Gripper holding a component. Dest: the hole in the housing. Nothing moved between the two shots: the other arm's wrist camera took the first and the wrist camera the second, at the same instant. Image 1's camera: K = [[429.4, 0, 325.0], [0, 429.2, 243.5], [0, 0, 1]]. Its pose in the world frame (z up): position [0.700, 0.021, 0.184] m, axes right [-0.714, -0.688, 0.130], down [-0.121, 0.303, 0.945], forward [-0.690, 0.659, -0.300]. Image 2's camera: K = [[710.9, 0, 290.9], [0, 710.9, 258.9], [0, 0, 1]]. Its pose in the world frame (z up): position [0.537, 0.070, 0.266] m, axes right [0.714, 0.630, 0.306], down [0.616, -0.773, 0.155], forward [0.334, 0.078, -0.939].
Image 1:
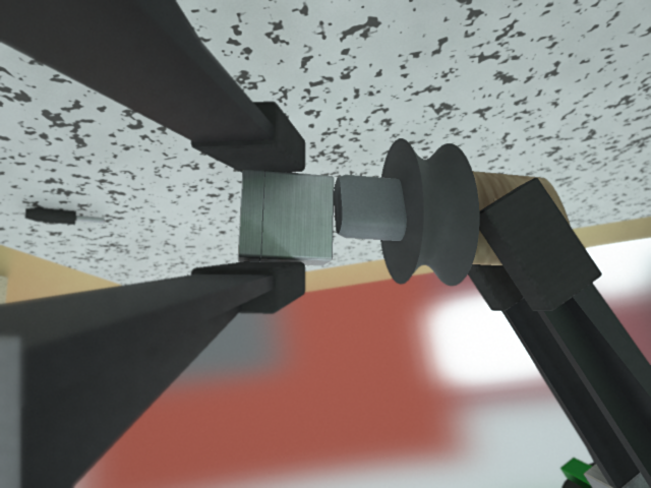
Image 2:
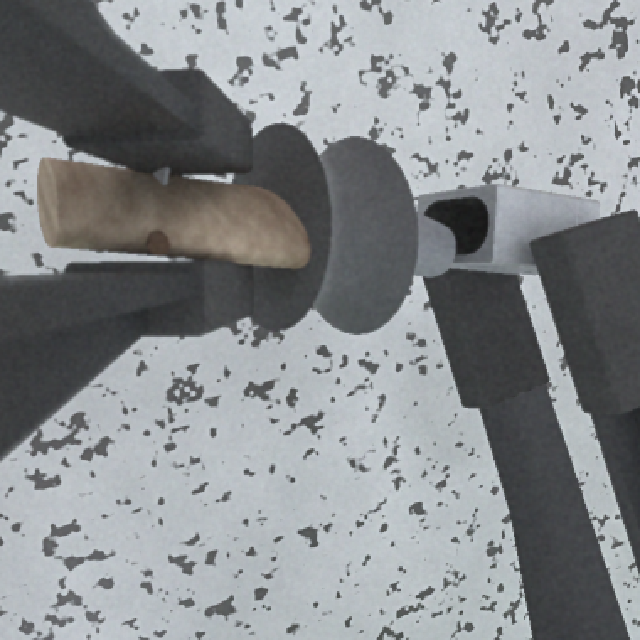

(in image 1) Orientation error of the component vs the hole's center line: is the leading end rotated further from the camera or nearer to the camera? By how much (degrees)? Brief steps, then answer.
Leading end at [337, 205]
30 mm back along its center line: [427, 211]
If it were straight, that would be at [427, 211]
The difference has a component of 0.0 px further from the camera
At about 1.28 px/mm, that's 0.0 / 1.28 = 0.0 mm
Its tail end leans asin(0.0 / 30) = 0° that way
So: 0°
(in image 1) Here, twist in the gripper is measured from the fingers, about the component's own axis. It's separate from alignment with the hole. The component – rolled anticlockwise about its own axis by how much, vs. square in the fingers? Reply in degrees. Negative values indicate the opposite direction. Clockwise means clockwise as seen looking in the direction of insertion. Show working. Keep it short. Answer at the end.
Across its leading end, its midline runs from [335, 180] to [339, 231]
Square in the fingers, that would run from [338, 175] to [337, 235]
So it's rolled about 20° clockwise
So: -20
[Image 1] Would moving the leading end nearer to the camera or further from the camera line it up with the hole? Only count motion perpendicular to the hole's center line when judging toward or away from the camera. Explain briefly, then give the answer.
Image 1: leading end at [337, 205], hole at [328, 222]
Image 2: leading end at [427, 242], hole at [452, 226]
Let g be the gap along the axis, d the offset away from image 1's camera, and s the offset downward in image 1
s ≈ -5.7 mm
In image 1 it looks 2.6 mm out along the axis: 0.98 g - 0.19 d = 2.6
In image 2 it looks 4.0 mm across the axis (down is positive): -0.93 d - 0.36 s = 4.0
Solving: g = 2.2 mm, d = -2.1 mm
So: Further
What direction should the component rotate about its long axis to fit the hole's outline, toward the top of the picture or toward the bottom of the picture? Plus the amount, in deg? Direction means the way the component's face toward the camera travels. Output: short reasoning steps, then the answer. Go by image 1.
Across its leading end, its midline runs from [335, 180] to [339, 231]
Matched to the hole, that would run from [338, 175] to [337, 235]
So it's rolled about 20° toward the top of the picture
So: Down, 20°
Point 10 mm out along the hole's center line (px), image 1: [358, 224]
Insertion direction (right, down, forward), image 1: [-0.98, -0.05, -0.19]
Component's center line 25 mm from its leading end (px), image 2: [324, 230]
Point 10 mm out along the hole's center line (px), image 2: [412, 221]
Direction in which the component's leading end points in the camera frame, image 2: [0.90, 0.08, 0.43]
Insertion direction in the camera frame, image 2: [0.90, 0.08, 0.43]
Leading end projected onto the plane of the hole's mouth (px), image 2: [436, 243]
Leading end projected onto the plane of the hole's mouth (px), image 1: [330, 204]
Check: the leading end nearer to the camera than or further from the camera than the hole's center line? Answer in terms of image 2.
Further
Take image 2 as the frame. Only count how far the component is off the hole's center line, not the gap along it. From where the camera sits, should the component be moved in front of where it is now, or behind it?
in front
